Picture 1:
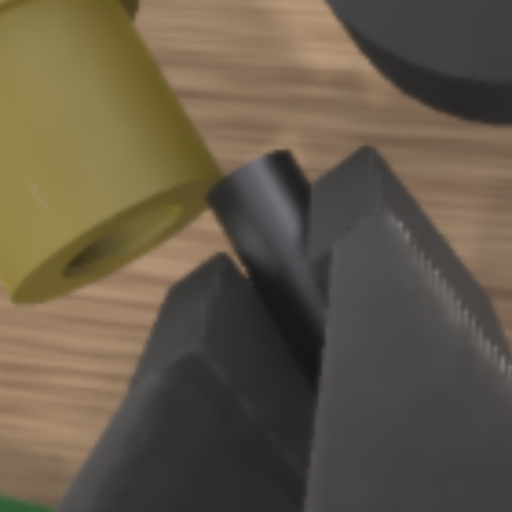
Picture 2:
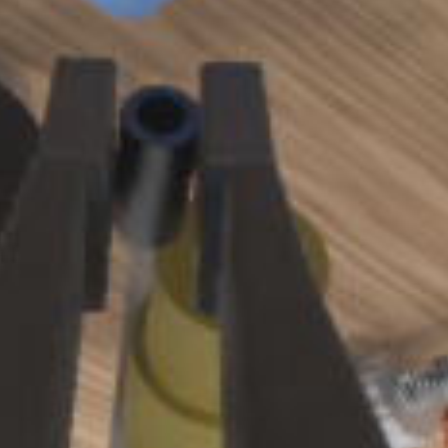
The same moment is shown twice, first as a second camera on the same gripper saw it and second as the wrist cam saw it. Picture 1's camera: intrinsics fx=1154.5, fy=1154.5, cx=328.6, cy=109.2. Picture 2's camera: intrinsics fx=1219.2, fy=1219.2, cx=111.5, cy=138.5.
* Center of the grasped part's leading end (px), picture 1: (248, 176)
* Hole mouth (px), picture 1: (123, 241)
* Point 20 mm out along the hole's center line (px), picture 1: (230, 428)
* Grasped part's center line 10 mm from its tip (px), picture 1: (299, 264)
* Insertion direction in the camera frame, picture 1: [-0.52, -0.82, 0.21]
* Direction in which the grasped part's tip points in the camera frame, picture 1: [-0.51, -0.83, 0.25]
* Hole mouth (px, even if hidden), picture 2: (242, 260)
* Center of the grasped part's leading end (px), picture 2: (147, 218)
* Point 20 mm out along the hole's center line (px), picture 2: (263, 164)
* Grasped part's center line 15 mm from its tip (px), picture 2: (156, 150)
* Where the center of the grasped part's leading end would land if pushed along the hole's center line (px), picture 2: (147, 219)
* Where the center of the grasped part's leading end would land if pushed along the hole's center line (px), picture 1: (246, 173)
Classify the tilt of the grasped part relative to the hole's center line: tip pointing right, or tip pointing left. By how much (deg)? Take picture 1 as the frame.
1° right
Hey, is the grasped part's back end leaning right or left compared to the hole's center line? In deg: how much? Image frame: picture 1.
1° left
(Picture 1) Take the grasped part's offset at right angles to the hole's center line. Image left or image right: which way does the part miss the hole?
Image right
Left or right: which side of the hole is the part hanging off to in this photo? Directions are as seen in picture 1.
right
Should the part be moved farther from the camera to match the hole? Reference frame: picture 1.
No
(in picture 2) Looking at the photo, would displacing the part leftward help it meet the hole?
No
